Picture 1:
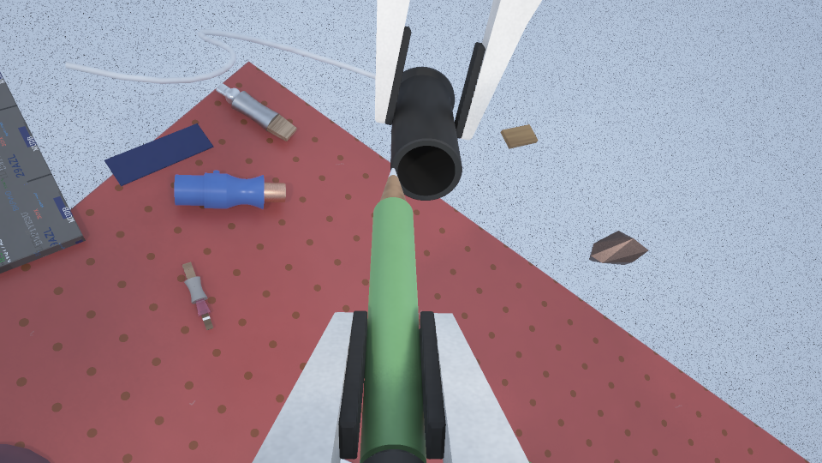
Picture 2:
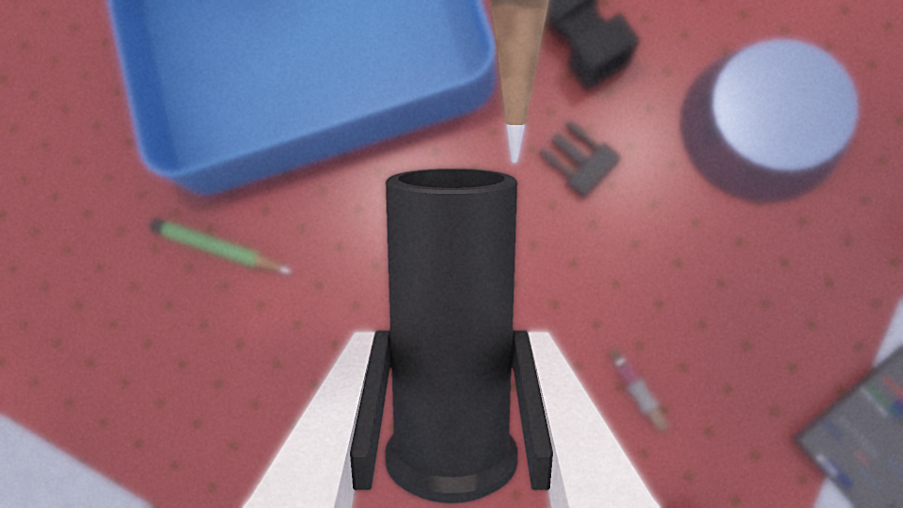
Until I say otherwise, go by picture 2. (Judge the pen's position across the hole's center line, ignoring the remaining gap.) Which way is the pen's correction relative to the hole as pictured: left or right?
Left

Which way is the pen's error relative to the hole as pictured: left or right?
Right

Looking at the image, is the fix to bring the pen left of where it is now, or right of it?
The fix is to bring it left.

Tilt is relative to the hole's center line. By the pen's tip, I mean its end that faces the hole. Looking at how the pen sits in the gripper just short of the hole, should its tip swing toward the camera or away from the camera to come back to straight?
Its tip should swing 3° toward the camera.
